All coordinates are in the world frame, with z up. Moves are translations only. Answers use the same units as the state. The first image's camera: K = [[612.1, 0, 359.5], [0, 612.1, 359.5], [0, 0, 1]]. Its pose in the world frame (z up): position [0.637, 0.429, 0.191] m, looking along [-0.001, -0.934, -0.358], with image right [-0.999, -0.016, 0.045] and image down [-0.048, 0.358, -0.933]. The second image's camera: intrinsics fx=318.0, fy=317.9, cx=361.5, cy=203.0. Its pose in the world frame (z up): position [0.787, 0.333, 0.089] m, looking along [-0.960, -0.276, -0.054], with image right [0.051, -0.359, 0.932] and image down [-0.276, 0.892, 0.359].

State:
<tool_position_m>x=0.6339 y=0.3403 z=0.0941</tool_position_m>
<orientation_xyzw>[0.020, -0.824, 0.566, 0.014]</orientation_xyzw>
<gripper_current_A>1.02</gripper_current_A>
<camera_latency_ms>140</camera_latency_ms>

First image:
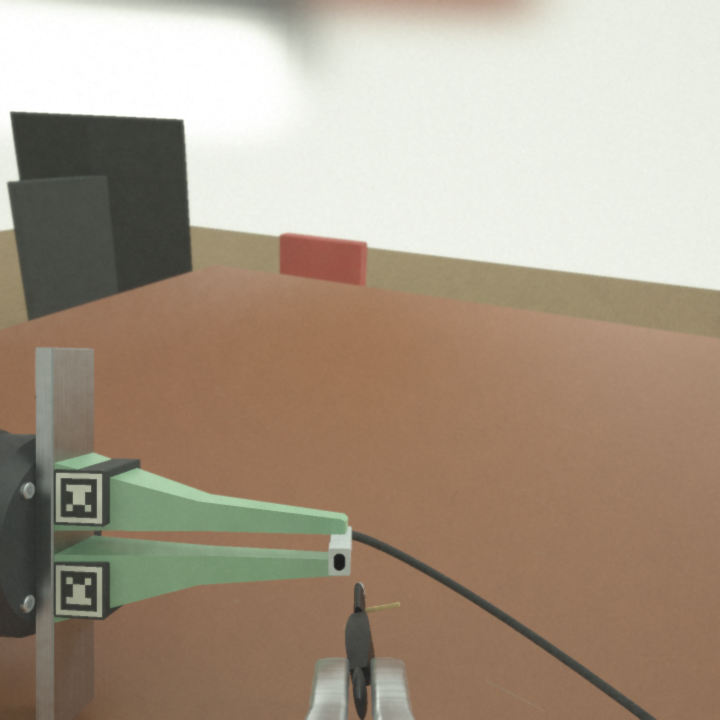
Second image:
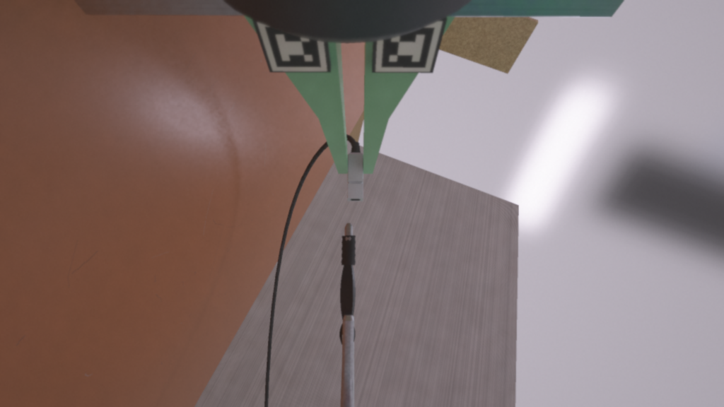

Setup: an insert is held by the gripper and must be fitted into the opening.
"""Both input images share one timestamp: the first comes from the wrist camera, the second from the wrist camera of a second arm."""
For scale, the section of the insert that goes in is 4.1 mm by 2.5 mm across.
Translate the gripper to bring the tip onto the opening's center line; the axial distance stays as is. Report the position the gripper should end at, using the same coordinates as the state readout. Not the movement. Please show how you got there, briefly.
Now at x=0.6339 y=0.3403 z=0.0941
Move by x=0.0058 y=-0.0010 z=0.0027
x: 0.6339 + 0.0058 = 0.6397
y: 0.3403 - 0.0010 = 0.3393
z: 0.0941 + 0.0027 = 0.0968
Answer: x=0.6397 y=0.3393 z=0.0968
